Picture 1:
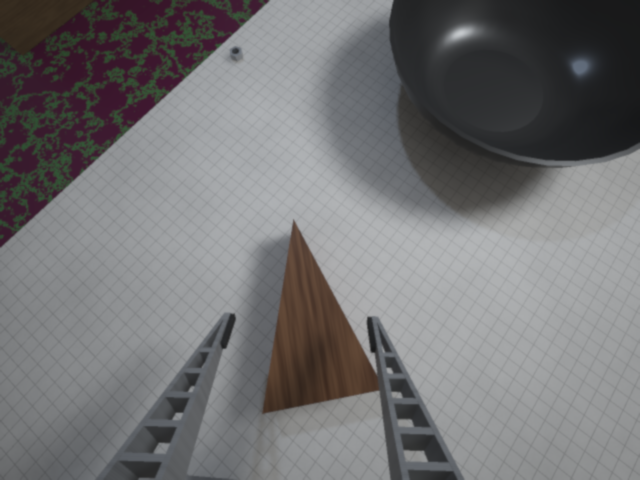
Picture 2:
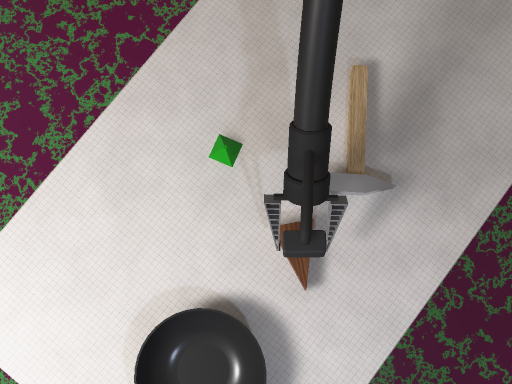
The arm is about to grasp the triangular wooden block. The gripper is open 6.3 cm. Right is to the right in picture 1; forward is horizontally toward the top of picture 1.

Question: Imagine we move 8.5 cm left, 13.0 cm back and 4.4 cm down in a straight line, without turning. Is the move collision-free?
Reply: No.
